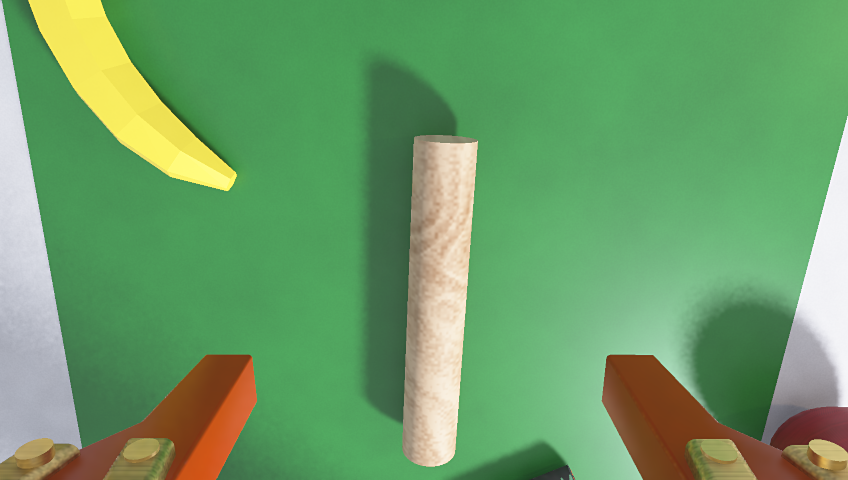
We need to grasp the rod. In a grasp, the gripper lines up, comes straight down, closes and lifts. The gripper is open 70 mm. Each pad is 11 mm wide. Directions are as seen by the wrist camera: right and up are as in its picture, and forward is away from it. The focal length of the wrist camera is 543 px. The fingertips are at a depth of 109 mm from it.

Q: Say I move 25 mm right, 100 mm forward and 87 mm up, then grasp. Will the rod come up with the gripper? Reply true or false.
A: false

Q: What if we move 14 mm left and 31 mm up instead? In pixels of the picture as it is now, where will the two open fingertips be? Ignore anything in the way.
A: (185, 226) and (534, 226)

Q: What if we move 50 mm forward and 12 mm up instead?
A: (307, 295) and (547, 295)

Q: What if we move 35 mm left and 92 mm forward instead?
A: (238, 315) and (426, 315)

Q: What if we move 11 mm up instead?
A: (254, 323) and (603, 323)

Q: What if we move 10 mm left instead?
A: (203, 379) and (552, 379)
